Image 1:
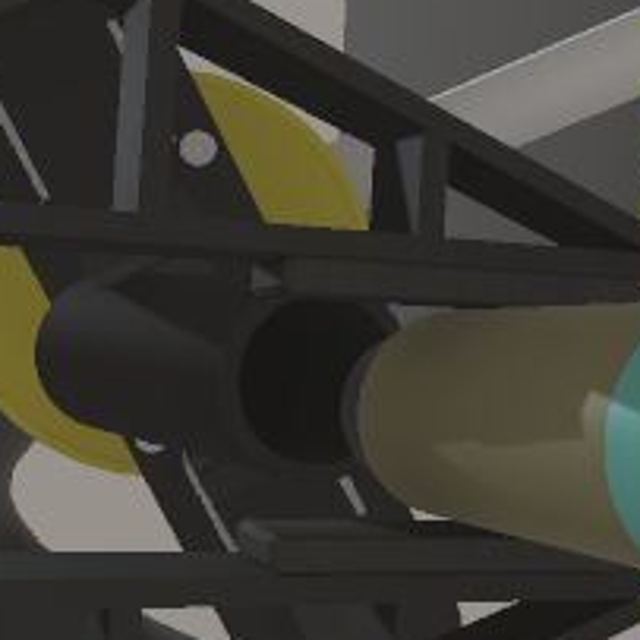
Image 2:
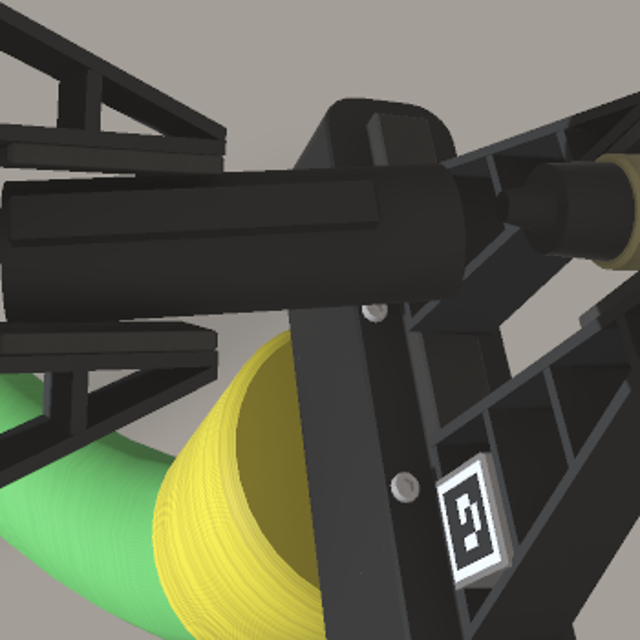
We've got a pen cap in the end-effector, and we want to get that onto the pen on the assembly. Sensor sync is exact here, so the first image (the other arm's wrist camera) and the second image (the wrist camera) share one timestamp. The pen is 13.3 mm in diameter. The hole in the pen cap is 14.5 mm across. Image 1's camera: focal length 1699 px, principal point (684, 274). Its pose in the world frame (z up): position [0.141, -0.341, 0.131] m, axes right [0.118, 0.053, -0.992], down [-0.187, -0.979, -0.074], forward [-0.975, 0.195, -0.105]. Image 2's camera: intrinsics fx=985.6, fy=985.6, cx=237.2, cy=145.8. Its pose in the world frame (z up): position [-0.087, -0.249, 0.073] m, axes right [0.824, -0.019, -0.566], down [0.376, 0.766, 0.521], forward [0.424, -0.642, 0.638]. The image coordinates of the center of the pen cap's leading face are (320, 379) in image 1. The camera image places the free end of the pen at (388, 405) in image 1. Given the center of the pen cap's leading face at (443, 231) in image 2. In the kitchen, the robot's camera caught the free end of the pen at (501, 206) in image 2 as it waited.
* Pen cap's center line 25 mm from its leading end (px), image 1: (214, 364)
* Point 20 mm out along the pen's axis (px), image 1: (316, 398)
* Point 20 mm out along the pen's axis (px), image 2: (355, 200)
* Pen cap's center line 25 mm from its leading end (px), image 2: (252, 241)
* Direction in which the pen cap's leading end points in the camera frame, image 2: [0.99, -0.04, 0.13]
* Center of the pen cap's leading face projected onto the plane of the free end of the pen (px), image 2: (493, 233)
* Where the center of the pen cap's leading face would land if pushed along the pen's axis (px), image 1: (346, 381)
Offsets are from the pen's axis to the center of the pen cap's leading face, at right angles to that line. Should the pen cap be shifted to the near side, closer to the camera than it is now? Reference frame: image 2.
Yes
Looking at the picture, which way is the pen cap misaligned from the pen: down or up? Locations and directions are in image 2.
Down
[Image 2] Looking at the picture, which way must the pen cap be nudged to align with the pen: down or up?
Up
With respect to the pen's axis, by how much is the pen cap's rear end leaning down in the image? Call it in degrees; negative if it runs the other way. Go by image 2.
5
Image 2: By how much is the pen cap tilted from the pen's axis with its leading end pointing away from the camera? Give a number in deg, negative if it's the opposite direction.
-5
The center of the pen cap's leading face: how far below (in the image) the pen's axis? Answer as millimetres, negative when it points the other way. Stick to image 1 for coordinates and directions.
-1.7
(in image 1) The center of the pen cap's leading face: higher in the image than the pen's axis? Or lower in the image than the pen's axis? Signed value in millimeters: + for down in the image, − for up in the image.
-1.7
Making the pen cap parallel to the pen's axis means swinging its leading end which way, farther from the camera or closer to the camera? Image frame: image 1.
Closer
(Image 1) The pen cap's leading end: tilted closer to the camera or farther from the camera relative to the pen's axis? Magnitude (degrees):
7° farther
